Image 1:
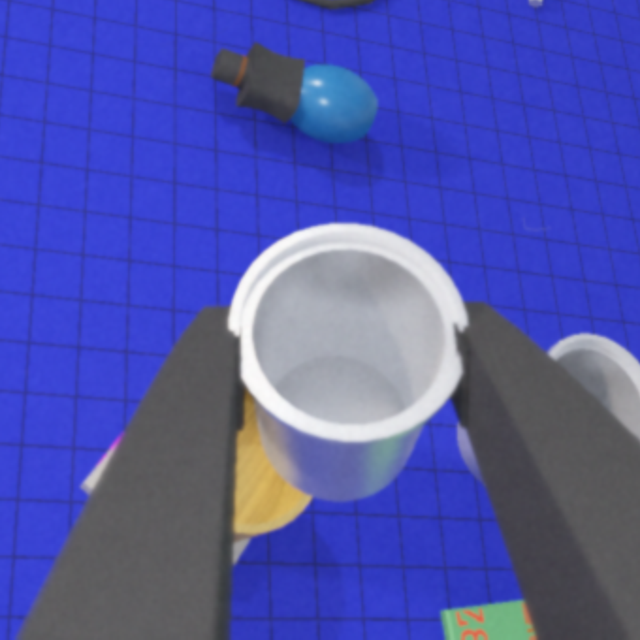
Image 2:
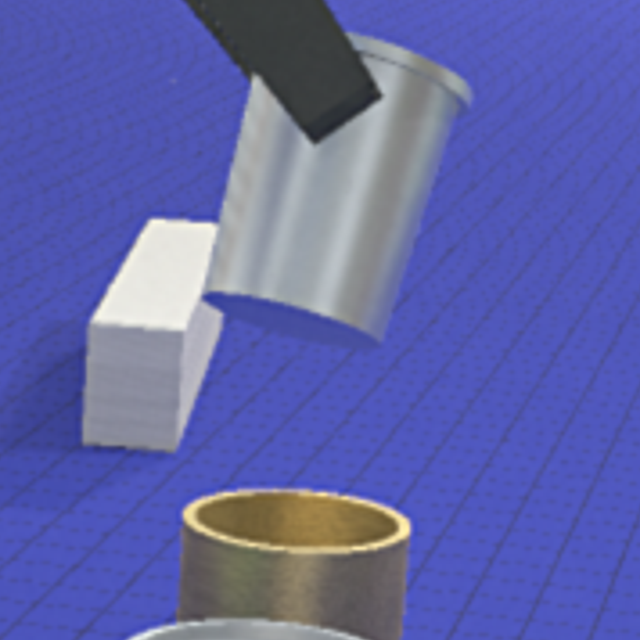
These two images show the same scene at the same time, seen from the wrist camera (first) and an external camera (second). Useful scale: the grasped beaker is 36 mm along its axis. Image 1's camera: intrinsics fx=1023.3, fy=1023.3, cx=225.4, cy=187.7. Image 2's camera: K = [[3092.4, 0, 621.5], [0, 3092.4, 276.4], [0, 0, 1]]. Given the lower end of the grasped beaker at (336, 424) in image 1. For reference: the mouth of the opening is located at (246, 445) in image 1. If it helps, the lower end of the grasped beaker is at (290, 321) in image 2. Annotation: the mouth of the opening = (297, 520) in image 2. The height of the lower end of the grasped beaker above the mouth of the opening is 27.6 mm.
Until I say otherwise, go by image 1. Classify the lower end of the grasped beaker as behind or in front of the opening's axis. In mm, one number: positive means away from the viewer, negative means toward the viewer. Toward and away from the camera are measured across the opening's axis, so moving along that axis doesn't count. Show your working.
Image 1: leading end at (336, 424), opening at (246, 445)
Image 2: leading end at (290, 321), opening at (297, 520)
Let g be the gap along the axis, d the offset away from image 1's camera, and s the offset downward in image 1
s ≈ 3.6 mm
In image 1 it looks 14.0 mm out along the axis: 0.42 g + 0.91 d - 0.02 s = 14.0
In image 2 it looks 25.6 mm out along the axis: 0.96 g - 0.26 d - 0.08 s = 25.6
Solving: g = 27.7 mm, d = 2.7 mm
Answer: 2.7
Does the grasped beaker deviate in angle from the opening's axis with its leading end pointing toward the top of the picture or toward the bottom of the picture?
down
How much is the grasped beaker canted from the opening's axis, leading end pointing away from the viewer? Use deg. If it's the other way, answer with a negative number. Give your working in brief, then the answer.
Leading end at (336, 424)
30 mm back along its center line: (346, 343)
If it were straight, that would be at (437, 373)
The difference has a component of 54.9 px toward the viewer
At about 6.28 px/mm, that's 54.9 / 6.28 = 8.7 mm
Its tail end leans asin(8.7 / 30) = 17° that way, so its leading end points away from the viewer
Answer: 17
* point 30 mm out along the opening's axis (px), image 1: (319, 405)
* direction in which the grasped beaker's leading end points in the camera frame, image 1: [0.05, 0.55, 0.84]
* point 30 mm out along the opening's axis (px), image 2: (313, 299)
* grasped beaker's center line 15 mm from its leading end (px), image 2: (321, 212)
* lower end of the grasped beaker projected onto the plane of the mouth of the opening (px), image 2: (276, 525)
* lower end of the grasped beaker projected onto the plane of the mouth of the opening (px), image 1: (267, 458)
